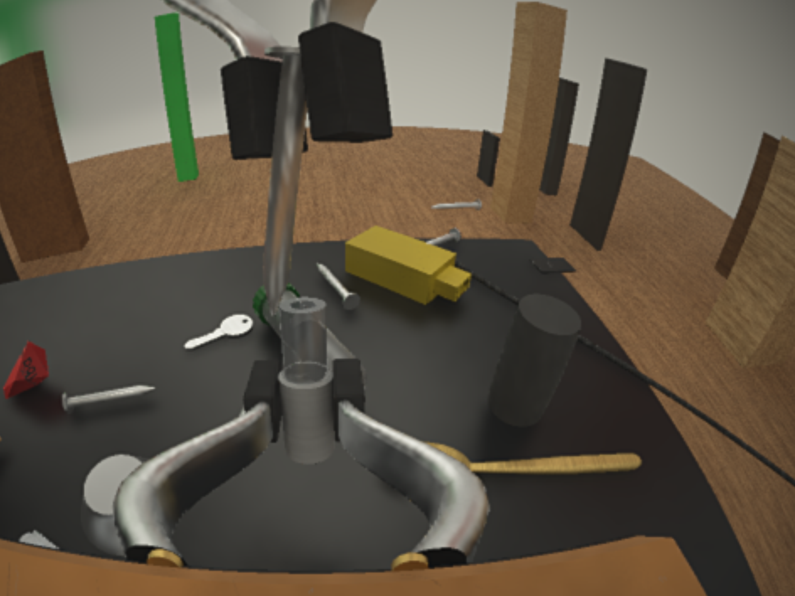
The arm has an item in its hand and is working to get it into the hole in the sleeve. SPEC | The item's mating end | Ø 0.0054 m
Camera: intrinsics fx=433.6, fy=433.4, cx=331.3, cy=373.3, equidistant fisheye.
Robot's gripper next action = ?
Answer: Swing the item's rear end 7.4 degrees left and 6.4 degrees to the far side, pivoting on its tip. Shift the item 7 mm right and 16 mm to the far side. Then guide it straight in.
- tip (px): (273,315)
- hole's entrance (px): (302,304)
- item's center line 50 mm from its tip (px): (297,64)
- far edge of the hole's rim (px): (302,300)
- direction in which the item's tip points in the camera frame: [-0.13, 0.82, 0.56]
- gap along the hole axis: 4 mm
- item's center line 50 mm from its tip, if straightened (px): (261,68)
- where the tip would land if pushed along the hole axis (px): (274,332)
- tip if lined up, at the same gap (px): (302,290)
